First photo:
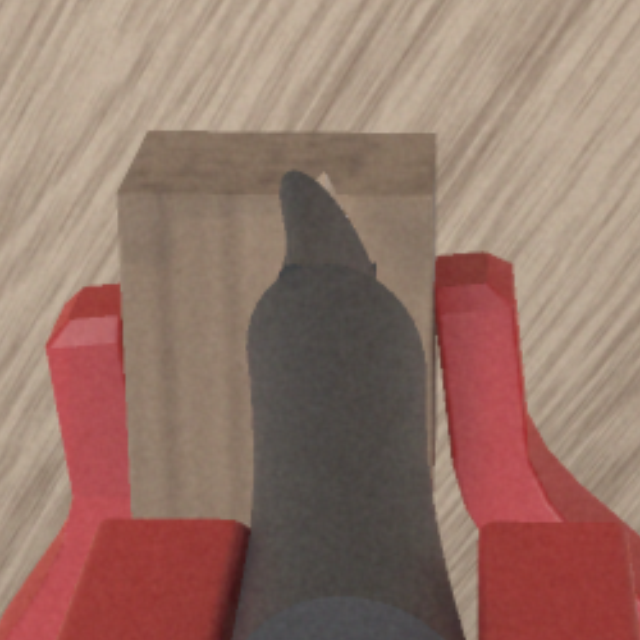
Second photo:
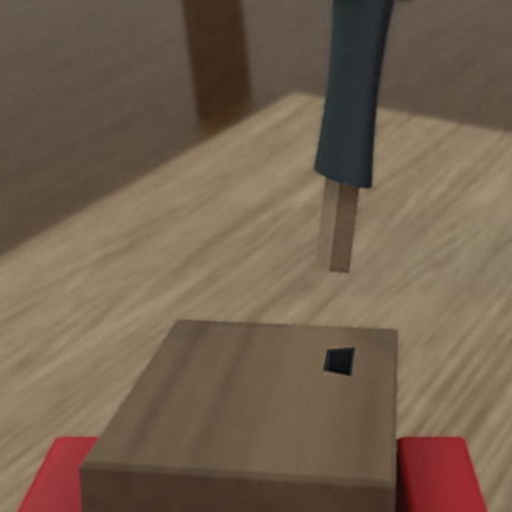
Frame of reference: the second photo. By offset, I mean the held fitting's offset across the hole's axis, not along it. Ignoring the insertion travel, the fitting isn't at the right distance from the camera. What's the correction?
Bring it closer to the camera.
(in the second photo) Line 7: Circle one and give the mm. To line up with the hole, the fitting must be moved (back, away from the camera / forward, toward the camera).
Forward, toward the camera, 11.5 mm
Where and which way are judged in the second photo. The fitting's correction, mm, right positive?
1.0 mm
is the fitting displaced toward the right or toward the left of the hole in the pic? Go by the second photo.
toward the left
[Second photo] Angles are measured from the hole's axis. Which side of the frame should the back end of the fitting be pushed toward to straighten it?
Left
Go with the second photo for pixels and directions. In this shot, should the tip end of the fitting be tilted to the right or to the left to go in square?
It should be tilted to the right.
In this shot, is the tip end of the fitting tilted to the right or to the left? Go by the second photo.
It's tilted to the left.
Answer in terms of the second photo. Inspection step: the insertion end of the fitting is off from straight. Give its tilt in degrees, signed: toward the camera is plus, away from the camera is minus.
4.6°
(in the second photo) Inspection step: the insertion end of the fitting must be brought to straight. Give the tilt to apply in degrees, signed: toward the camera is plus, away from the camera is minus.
-4.6°
